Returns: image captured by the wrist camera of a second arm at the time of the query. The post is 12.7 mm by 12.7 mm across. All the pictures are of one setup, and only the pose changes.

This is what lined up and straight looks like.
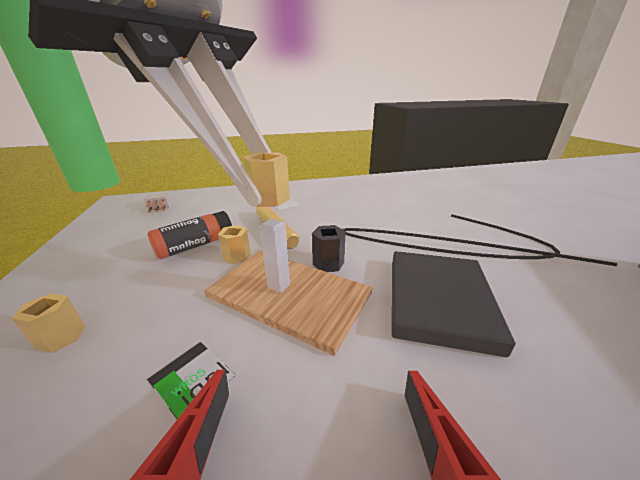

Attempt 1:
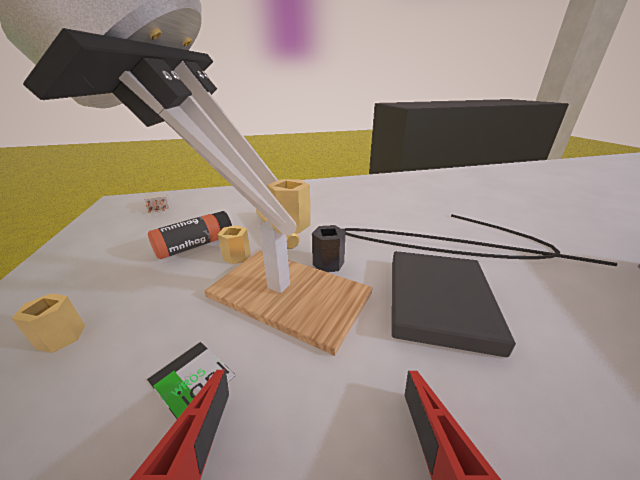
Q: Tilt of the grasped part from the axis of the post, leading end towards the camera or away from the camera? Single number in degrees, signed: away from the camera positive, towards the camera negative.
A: -2

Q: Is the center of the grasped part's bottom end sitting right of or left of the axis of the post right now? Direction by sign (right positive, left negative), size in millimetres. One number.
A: +11.7

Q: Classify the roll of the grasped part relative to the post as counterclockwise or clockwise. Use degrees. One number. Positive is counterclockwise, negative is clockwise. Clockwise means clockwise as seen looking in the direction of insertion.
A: 0

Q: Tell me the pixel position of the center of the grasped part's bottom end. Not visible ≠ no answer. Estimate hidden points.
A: [290, 225]

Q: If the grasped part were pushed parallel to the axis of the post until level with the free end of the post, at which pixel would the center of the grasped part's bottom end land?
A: [290, 226]

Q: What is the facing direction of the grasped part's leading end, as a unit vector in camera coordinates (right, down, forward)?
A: [-0.01, 0.88, 0.47]

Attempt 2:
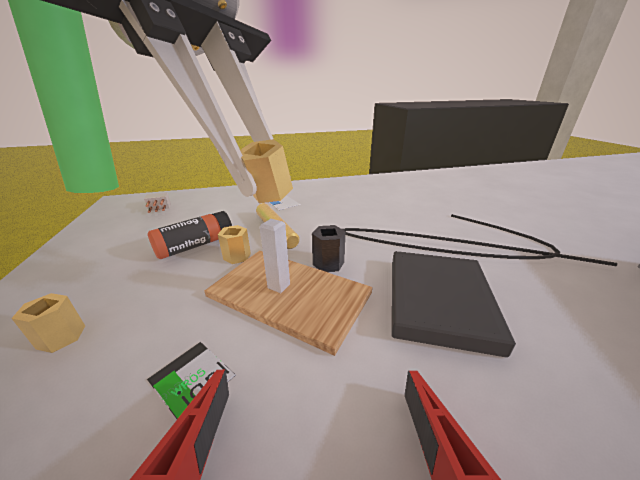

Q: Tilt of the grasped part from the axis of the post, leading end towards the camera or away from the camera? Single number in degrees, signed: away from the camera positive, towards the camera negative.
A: +11

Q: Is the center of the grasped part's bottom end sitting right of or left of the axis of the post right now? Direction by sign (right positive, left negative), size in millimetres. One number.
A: +2.1

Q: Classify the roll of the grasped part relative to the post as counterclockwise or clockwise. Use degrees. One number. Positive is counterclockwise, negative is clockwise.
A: -2

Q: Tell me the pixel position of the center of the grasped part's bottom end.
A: [272, 191]

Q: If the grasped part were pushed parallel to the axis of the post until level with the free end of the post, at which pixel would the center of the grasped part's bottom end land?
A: [275, 226]

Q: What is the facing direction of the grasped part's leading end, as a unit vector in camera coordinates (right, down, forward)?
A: [0.14, 0.73, 0.67]

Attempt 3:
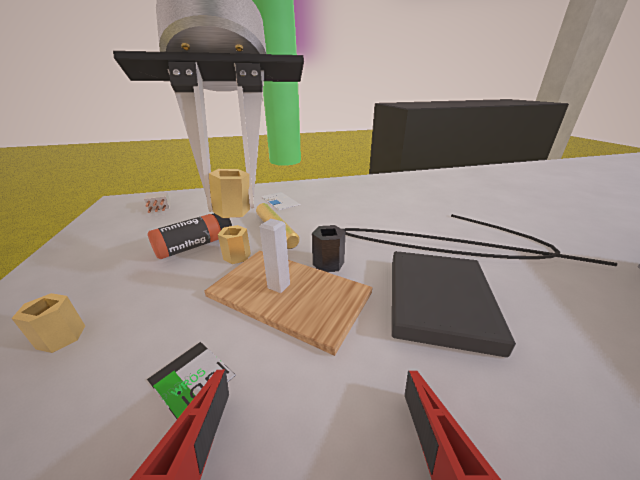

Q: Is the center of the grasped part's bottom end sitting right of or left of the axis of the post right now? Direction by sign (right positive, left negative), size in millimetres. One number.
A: -25.9

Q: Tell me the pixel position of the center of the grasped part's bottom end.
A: [231, 211]

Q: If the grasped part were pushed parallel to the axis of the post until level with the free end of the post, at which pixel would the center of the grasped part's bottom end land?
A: [231, 213]

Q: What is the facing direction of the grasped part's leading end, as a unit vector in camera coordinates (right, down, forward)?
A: [-0.11, 0.87, 0.48]

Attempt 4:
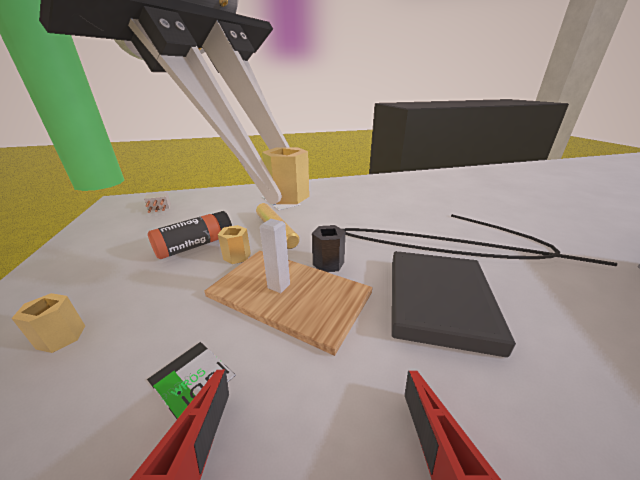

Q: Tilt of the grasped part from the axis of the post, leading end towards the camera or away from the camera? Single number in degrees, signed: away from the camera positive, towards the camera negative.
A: 0

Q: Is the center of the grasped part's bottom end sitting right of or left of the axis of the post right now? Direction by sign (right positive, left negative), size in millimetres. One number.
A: +11.5

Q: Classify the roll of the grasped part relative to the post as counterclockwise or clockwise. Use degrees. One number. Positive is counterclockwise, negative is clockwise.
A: 0

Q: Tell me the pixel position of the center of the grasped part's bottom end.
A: [288, 197]

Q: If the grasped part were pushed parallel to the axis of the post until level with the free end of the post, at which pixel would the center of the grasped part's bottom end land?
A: [290, 227]

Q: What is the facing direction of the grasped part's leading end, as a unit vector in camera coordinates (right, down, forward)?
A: [0.01, 0.86, 0.50]
